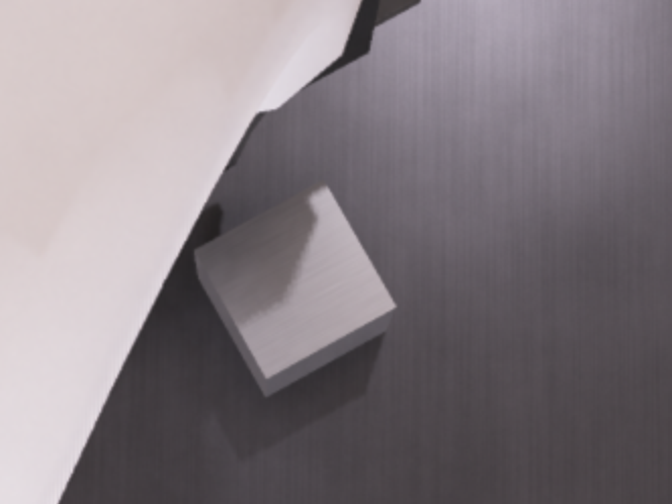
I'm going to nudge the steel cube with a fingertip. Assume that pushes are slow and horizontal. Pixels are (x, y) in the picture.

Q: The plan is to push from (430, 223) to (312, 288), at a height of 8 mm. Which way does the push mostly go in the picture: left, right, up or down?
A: left

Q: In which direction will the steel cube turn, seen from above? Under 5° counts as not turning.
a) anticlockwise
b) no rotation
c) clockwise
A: b
